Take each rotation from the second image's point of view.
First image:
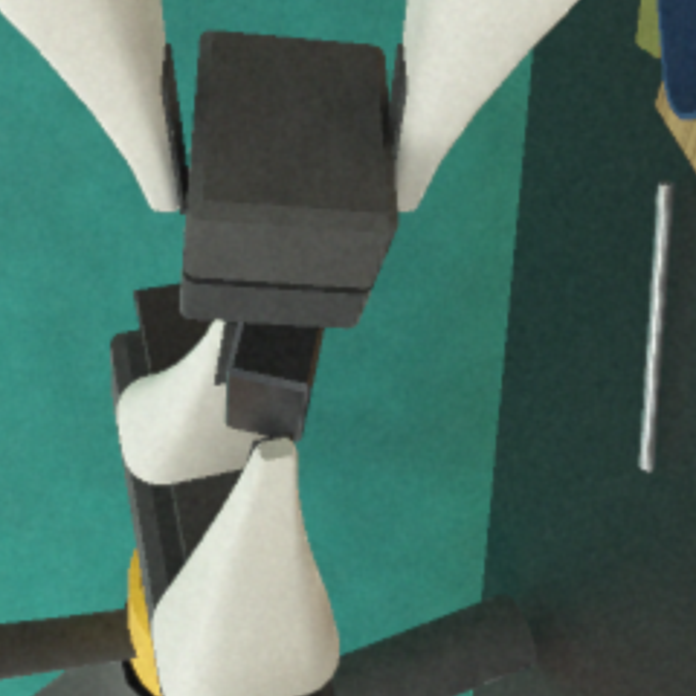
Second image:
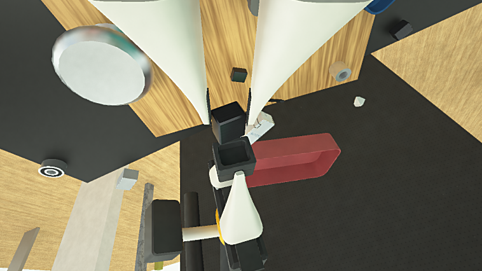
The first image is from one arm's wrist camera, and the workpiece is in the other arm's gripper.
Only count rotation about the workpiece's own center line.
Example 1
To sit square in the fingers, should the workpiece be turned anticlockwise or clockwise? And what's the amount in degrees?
Clockwise, 26 degrees

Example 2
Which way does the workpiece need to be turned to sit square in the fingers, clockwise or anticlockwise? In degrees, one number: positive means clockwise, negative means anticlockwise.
26
